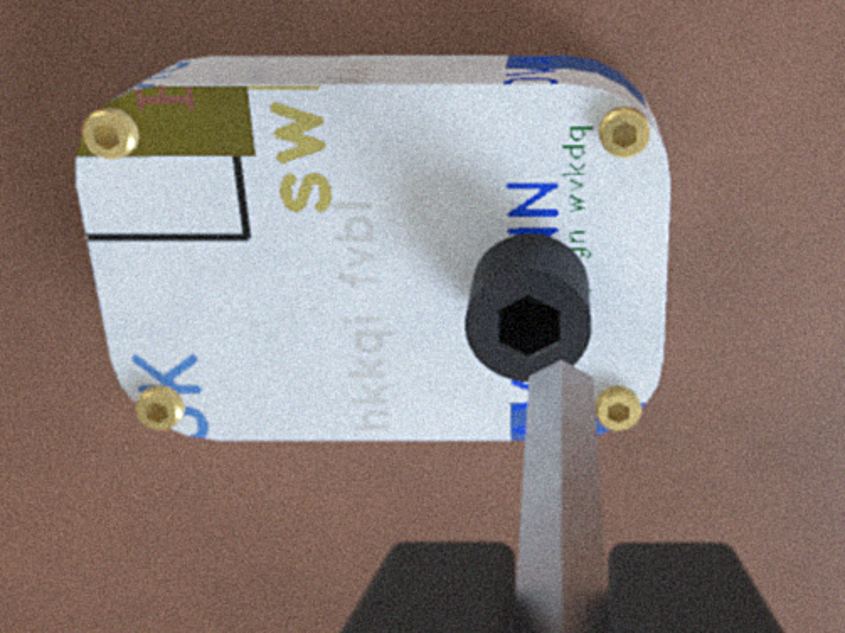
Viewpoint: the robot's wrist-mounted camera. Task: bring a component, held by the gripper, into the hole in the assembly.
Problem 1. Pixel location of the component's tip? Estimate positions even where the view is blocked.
(561, 390)
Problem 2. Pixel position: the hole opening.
(528, 327)
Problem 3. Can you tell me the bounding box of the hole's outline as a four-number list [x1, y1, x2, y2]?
[497, 298, 558, 355]
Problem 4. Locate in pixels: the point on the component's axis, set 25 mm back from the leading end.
(561, 579)
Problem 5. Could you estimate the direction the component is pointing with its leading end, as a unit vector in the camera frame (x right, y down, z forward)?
[0.01, -0.32, 0.95]
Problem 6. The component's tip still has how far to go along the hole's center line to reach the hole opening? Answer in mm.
12.1 mm
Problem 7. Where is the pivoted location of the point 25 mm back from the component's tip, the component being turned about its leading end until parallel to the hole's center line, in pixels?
(561, 587)
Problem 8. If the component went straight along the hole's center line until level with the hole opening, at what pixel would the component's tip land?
(561, 327)
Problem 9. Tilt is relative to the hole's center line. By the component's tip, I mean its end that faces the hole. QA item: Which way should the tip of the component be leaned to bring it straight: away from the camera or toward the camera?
The tip should be leaned 1.7° toward the camera.
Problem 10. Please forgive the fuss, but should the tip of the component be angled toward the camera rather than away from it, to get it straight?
Yes
